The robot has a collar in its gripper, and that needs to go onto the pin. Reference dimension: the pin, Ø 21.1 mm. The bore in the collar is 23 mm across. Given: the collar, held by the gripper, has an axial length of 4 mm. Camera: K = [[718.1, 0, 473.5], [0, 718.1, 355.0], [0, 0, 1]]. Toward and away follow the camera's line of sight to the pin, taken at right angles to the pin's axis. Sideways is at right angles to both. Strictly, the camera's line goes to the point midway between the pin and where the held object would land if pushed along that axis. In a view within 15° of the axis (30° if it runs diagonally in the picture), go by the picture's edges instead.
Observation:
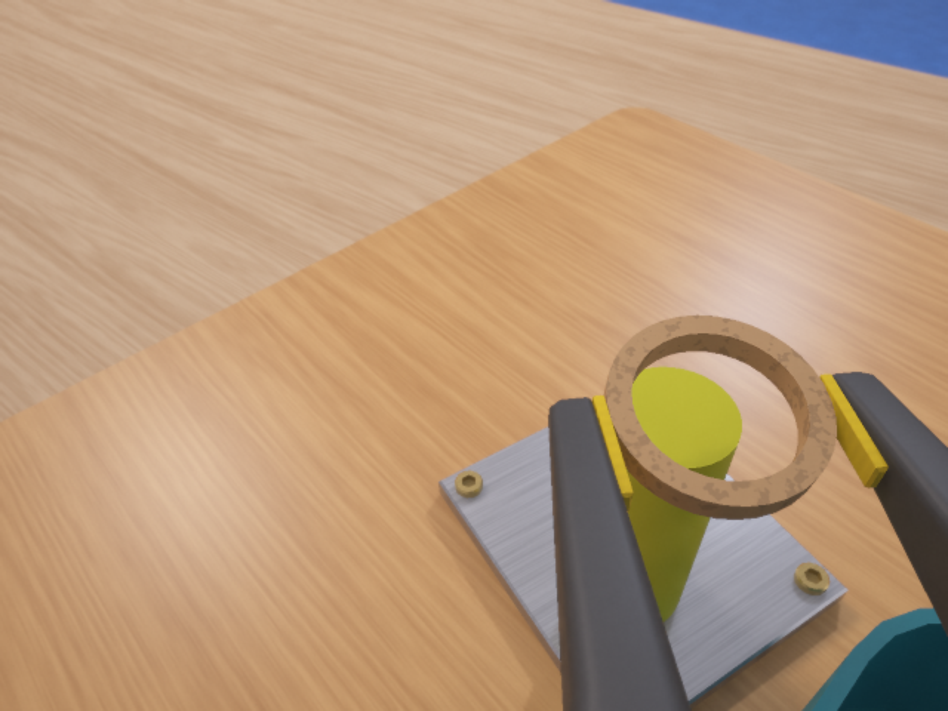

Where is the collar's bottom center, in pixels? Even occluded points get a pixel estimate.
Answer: (710, 418)
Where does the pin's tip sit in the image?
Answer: (673, 414)
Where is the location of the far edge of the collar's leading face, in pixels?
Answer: (733, 340)
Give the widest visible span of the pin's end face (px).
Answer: 137 px
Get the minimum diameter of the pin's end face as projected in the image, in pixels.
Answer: 98 px
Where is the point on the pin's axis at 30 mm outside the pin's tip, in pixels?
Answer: (712, 265)
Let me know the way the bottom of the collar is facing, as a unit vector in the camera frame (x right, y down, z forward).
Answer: [0.00, 0.59, 0.81]
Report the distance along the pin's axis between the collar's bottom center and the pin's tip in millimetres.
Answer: 12.2 mm
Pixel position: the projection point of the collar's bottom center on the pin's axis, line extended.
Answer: (687, 360)
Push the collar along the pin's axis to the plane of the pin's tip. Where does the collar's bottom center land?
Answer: (694, 471)
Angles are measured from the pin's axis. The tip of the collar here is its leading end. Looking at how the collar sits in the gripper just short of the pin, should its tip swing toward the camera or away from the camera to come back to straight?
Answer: Its tip should swing 7.1° toward the camera.
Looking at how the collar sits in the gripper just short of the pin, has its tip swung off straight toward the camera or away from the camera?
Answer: Its tip has swung 7.1° away from the camera.
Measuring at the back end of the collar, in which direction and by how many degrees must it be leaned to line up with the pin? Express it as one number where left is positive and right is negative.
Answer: +4.9°
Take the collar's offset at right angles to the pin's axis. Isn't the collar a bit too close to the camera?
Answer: Yes
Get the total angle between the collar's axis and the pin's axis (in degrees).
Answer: 8.6°
